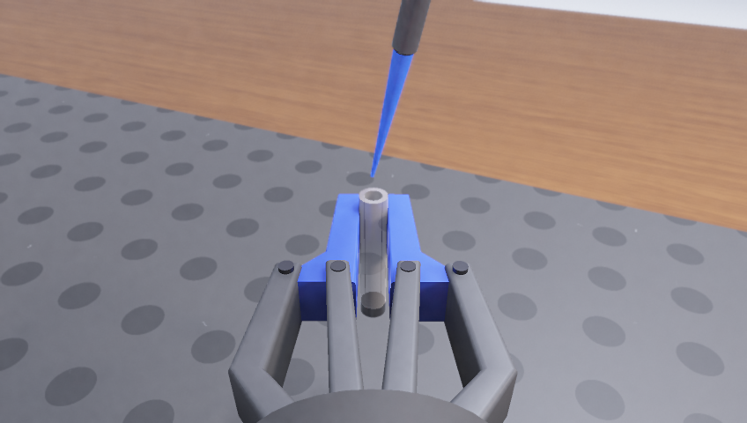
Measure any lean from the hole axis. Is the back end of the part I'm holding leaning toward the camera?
Yes.

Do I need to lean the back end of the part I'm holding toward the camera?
No.

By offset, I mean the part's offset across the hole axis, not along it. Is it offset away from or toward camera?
Away

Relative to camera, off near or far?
Far

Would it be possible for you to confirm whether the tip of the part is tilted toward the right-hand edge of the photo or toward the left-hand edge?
It is tilted toward the left-hand edge.

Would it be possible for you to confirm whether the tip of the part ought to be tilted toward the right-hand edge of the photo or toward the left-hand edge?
It ought to be tilted toward the right-hand edge.
